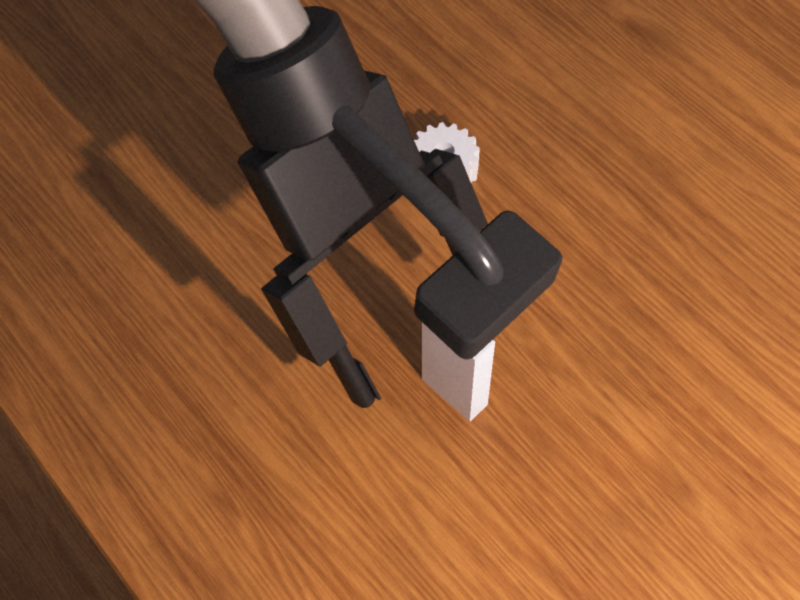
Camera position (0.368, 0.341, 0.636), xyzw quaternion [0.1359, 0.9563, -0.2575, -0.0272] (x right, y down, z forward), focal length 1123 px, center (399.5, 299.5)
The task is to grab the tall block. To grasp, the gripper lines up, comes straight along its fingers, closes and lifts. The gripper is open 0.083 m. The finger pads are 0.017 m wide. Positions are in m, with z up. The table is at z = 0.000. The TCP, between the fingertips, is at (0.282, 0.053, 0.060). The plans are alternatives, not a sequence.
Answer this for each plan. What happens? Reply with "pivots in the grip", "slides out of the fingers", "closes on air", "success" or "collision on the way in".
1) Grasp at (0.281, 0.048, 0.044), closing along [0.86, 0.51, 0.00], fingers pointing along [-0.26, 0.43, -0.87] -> success
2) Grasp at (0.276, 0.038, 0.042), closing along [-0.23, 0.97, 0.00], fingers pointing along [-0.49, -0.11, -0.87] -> collision on the way in
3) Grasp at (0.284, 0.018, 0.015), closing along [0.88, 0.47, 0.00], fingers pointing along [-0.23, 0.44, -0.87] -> closes on air
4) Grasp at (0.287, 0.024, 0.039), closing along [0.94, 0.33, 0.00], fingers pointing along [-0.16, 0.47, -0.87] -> closes on air
